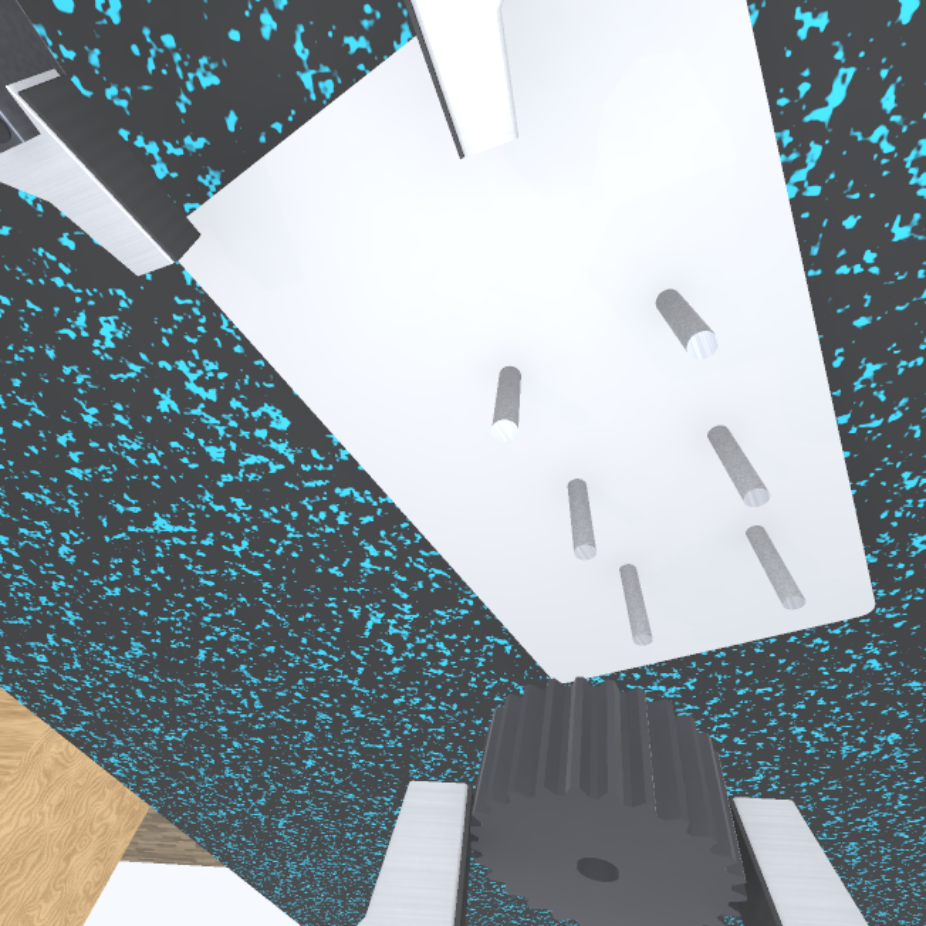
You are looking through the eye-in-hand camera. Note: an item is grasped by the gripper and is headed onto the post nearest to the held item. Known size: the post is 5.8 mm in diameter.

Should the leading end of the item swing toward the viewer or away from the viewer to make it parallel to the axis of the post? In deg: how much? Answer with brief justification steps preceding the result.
Leading end at [598, 755]
10 mm back along its center line: [597, 823]
If it were straight, that would be at [605, 828]
The difference has a component of 3.7 px toward the viewer
At about 2.34 px/mm, that's 3.7 / 2.34 = 1.6 mm
Its rear end leans asin(1.6 / 10) = 9° that way, so its leading end points away from the viewer
So: Toward, 9 degrees
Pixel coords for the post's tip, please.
[585, 552]
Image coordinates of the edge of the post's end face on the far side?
[586, 560]
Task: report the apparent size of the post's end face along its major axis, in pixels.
23 px
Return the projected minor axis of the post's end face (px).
15 px
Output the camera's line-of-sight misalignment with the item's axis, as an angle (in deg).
60 degrees
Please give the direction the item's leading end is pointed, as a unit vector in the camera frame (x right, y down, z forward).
[0.19, -0.41, 0.89]
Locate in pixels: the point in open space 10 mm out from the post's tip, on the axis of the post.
[589, 585]
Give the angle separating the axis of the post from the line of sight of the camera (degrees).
49 degrees
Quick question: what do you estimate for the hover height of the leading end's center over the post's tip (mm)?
44.6 mm
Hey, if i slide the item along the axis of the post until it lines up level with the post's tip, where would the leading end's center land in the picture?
[577, 554]
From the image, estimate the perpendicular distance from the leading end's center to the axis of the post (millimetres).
2.1 mm
